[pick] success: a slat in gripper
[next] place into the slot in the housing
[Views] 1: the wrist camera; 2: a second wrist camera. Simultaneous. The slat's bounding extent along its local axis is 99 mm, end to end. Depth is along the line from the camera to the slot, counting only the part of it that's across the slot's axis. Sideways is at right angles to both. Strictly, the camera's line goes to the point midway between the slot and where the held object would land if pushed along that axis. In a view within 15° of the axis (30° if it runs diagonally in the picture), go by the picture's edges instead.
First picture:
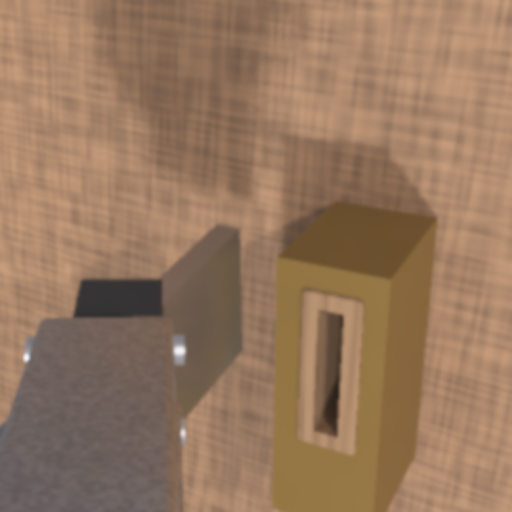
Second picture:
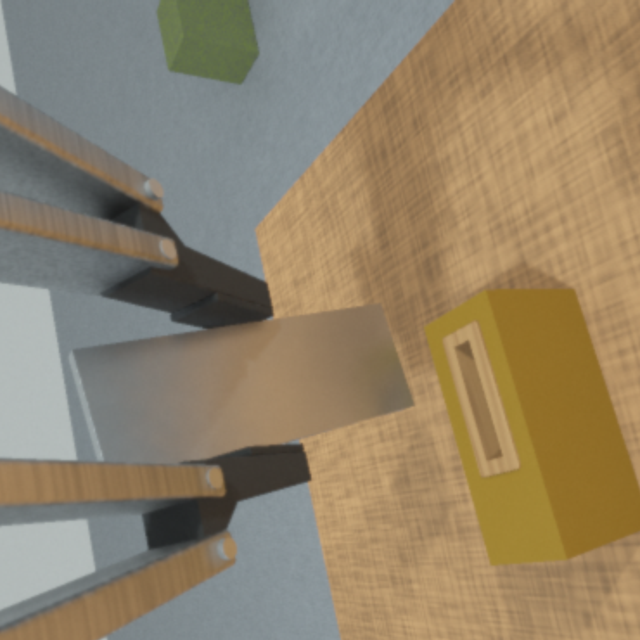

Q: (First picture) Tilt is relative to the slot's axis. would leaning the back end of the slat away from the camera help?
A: no

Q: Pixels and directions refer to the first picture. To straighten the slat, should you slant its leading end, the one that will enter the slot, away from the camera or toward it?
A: away

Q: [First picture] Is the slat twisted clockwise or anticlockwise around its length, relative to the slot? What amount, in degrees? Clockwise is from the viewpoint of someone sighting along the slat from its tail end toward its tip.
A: 1.5° clockwise

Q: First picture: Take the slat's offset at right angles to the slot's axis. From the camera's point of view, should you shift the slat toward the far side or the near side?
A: The far side

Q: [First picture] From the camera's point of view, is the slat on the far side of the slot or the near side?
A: The near side
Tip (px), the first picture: x=230, y=288
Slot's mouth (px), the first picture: x=328, y=375
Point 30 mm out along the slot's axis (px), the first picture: x=281, y=437
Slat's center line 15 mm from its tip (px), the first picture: x=202, y=319
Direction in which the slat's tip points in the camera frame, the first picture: [0.52, -0.45, 0.73]
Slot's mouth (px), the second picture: x=477, y=400
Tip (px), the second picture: x=392, y=356
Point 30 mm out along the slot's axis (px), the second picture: x=401, y=411
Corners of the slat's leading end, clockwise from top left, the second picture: x=371, y=309, x=381, y=302, x=415, y=405, x=404, y=410
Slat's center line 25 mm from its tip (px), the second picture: x=332, y=369
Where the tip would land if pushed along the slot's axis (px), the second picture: x=410, y=355
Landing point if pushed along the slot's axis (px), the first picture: x=243, y=276
